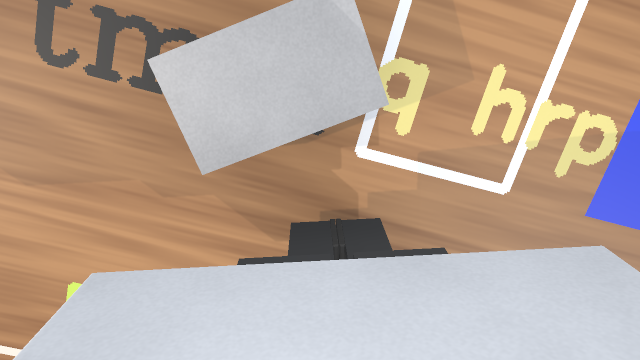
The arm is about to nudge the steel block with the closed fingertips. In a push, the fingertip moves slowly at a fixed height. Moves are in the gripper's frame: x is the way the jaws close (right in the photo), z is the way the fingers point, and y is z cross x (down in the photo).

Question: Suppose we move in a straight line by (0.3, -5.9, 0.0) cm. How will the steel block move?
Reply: It slides, and turns counterclockwise by about 35° (seen from above).

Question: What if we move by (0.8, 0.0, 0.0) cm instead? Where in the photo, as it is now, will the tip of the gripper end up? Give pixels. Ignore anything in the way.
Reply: (362, 239)
